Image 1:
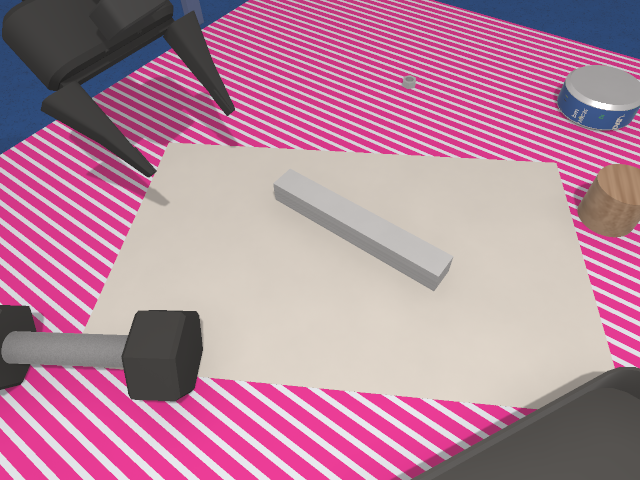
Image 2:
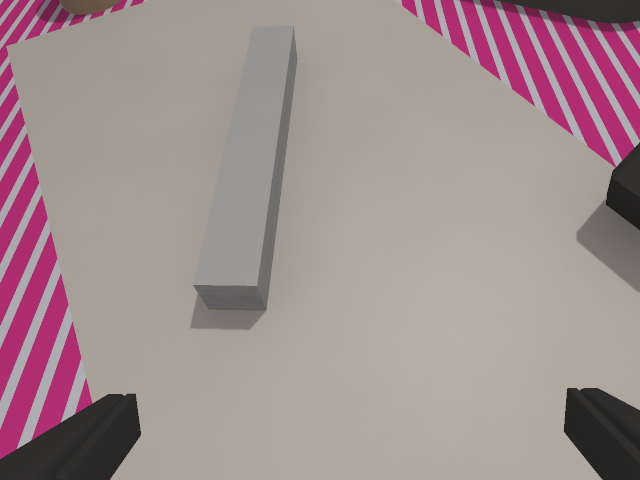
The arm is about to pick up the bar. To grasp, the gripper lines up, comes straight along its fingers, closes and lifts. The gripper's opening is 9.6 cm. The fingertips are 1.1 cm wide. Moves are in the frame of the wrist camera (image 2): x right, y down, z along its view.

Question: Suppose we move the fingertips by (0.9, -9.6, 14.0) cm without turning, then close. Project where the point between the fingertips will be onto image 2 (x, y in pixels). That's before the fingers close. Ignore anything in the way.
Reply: (348, 135)

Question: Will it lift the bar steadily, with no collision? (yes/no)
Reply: no

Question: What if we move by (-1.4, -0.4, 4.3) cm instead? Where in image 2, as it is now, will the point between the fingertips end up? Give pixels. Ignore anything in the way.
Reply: (294, 348)

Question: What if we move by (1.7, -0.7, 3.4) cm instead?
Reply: (396, 346)

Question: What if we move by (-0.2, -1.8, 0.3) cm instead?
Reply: (335, 331)
